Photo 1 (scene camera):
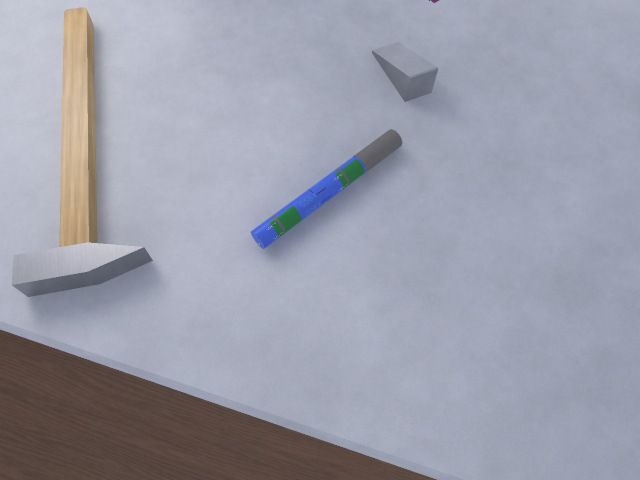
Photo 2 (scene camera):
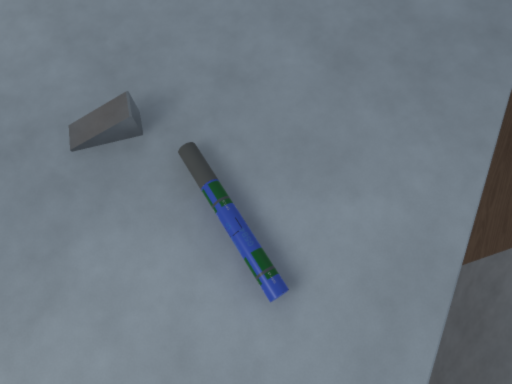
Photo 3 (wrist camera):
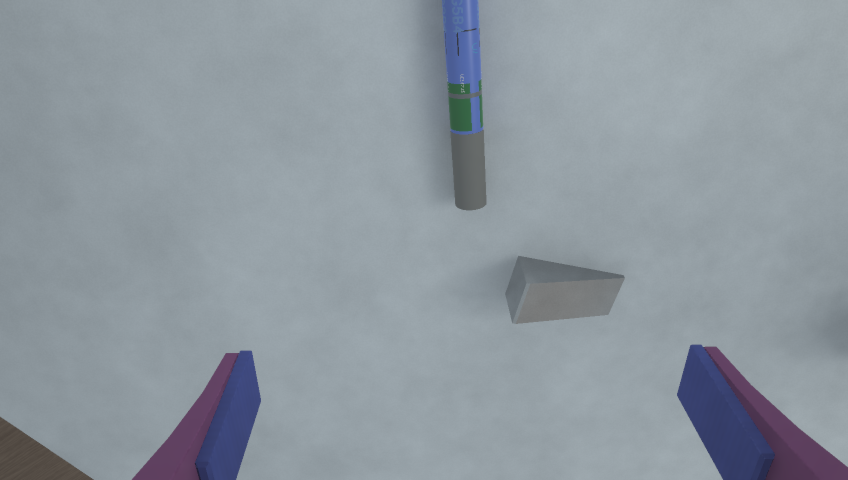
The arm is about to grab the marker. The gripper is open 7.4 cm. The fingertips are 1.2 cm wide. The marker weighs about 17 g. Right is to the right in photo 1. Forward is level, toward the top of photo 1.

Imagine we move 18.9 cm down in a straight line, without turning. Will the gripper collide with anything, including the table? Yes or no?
No
